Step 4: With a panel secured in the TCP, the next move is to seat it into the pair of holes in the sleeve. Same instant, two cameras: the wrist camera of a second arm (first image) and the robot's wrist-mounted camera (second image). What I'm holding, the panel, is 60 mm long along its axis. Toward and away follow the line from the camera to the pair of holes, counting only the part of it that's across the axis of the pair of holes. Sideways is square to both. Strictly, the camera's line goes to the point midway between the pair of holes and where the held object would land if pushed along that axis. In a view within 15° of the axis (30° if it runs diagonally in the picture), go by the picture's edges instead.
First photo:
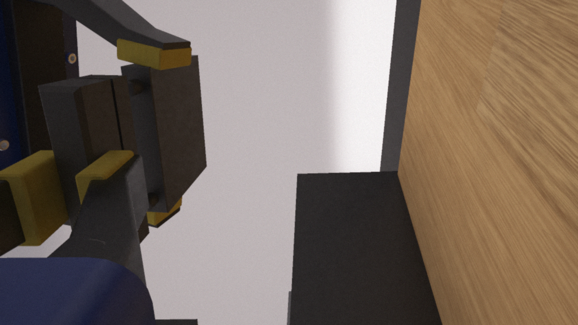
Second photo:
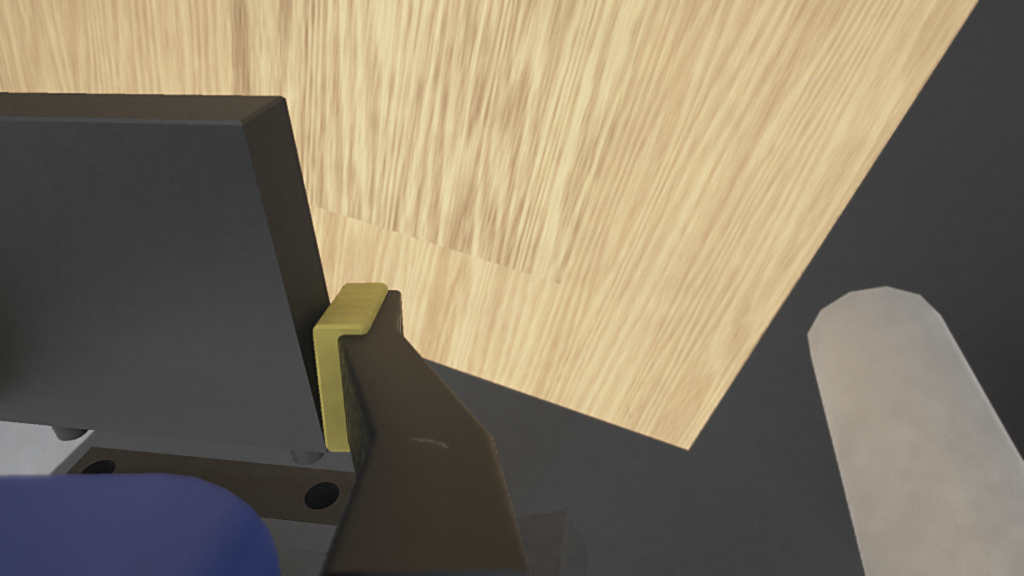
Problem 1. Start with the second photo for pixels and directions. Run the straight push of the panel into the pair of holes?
Yes. It's lined up and straight, so push it straight in.
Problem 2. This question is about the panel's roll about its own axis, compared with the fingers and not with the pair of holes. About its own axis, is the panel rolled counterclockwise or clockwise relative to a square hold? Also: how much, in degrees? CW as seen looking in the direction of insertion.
clockwise, 10 degrees
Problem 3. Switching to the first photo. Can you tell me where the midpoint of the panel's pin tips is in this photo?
[137, 151]
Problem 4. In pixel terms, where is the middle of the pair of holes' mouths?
[122, 159]
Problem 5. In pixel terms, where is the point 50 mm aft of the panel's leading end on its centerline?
[185, 118]
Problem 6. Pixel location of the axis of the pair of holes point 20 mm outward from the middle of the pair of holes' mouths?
[149, 142]
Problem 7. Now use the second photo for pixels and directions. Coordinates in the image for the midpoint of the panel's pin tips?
[189, 443]
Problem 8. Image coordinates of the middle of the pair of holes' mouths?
[206, 483]
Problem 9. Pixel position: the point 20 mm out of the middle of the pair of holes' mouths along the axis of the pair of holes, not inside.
[172, 401]
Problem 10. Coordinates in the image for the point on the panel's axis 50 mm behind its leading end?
[79, 178]
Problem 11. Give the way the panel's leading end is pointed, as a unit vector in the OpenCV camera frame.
[0.03, 0.85, 0.53]
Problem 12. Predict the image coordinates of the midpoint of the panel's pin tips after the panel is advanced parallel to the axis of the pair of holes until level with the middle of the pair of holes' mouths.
[205, 483]
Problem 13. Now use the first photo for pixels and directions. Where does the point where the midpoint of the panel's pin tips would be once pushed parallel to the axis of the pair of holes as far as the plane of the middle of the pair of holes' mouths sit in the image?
[122, 160]
